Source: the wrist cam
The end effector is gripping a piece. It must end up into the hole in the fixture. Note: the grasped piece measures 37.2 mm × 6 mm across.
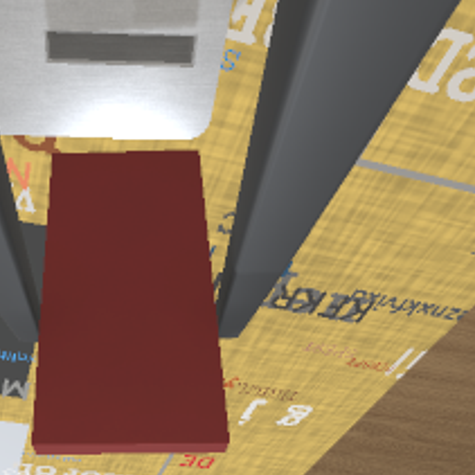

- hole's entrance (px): [120, 49]
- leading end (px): [125, 160]
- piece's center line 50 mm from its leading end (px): [128, 325]
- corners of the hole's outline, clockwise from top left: [47, 33], [195, 37], [191, 64], [48, 60]
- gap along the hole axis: 25.9 mm
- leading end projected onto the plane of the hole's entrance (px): [124, 105]

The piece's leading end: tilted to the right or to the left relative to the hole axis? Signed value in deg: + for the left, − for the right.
0

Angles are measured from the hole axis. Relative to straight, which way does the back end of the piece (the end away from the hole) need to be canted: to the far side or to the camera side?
Camera side

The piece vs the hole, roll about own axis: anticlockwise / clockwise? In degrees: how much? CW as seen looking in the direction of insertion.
anticlockwise, 4 degrees

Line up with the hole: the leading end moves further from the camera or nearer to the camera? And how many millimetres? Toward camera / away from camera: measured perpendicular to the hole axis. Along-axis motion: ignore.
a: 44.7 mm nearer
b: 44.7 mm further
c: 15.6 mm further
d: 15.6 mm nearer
d

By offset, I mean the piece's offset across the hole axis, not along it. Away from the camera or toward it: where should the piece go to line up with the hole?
Toward it
